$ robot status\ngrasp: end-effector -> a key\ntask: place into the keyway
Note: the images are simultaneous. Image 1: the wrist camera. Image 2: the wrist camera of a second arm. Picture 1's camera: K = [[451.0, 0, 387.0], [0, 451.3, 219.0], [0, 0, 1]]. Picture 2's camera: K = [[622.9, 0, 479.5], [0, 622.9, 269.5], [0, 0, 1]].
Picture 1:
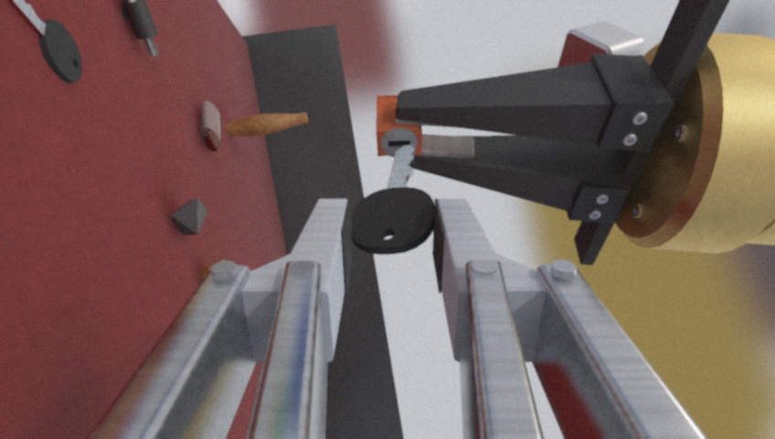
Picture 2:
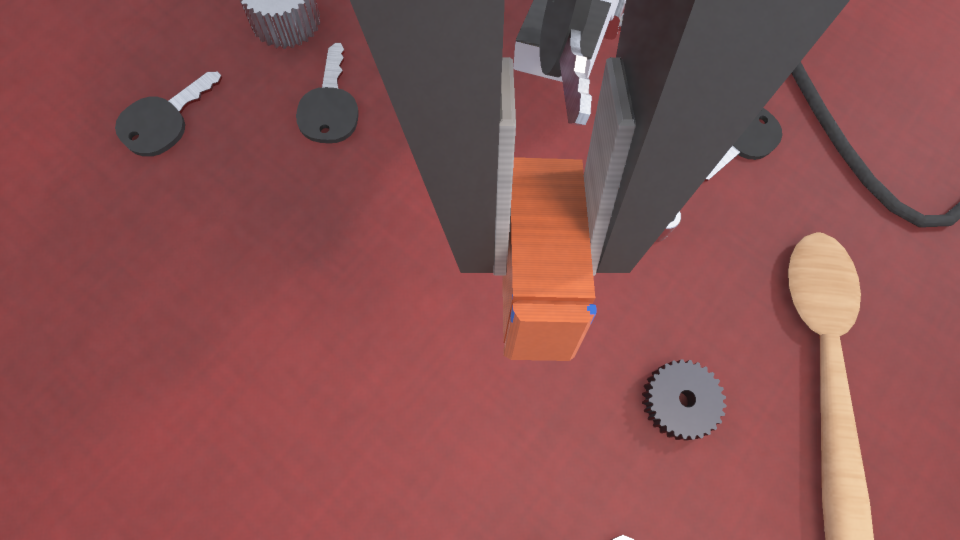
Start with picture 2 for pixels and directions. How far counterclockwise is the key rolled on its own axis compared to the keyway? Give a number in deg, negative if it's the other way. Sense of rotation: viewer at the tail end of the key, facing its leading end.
11

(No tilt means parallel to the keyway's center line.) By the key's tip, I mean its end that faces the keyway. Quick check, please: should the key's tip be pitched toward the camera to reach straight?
No

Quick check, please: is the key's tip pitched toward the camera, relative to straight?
Yes

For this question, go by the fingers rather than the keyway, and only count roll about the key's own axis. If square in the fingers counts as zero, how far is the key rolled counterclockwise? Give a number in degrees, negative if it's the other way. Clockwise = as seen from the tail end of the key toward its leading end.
12

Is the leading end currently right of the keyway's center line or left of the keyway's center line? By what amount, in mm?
Right, 7.9 mm

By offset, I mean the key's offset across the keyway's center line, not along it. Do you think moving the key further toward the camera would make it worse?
Yes

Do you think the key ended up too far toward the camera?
Yes
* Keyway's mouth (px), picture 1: [399, 143]
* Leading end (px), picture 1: [408, 147]
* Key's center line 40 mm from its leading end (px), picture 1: [389, 233]
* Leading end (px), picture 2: [582, 118]
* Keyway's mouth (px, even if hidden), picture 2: [539, 190]
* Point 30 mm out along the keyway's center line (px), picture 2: [532, 58]
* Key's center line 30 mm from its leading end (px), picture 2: [566, 23]
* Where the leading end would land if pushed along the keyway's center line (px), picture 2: [588, 181]
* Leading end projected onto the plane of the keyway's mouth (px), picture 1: [407, 125]
